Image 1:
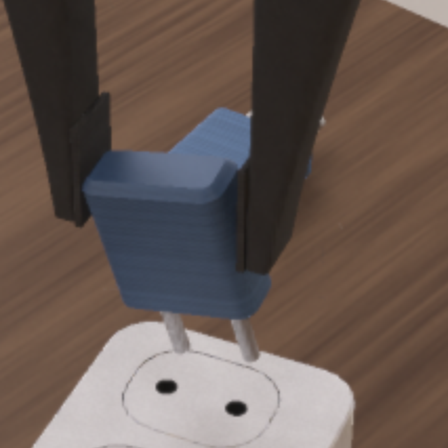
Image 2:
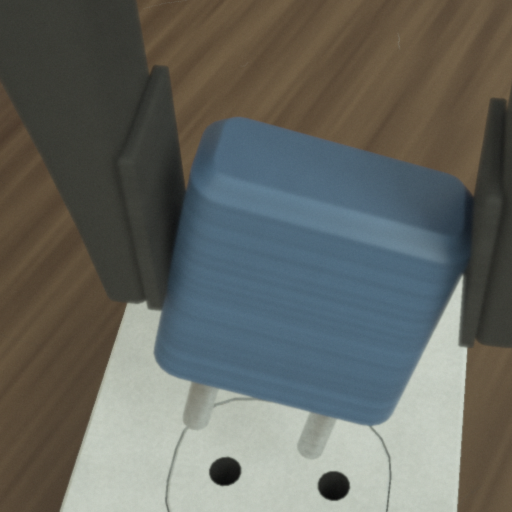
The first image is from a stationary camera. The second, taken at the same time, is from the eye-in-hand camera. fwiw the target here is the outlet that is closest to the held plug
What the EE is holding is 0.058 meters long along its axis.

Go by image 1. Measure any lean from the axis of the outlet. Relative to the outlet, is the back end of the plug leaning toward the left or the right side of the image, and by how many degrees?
Toward the left side, 14 degrees
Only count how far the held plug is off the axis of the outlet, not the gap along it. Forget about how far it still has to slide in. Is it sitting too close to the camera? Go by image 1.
Yes
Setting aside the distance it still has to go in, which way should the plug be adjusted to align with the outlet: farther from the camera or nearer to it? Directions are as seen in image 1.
Farther
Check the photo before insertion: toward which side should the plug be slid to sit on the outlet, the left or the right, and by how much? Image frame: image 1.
The left, 3.8 mm
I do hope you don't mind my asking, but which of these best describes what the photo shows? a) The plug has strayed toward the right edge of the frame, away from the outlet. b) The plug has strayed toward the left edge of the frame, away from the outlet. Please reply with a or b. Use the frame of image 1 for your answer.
a
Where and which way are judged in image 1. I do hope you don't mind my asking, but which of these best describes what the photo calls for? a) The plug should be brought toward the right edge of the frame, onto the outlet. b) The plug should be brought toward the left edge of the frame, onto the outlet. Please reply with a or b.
b
